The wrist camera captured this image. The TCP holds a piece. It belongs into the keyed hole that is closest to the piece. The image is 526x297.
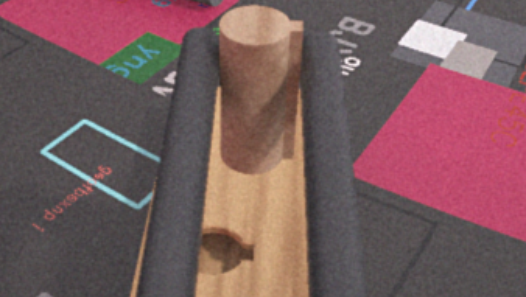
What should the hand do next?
Shift the piece 10.7 mm left and 1.3 mm towards the camera. Then push it straight in.
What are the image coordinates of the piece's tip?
[251, 152]
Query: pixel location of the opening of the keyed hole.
[212, 249]
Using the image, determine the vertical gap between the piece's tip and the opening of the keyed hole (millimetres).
35.7 mm
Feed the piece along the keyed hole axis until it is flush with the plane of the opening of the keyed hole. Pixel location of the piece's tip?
[251, 245]
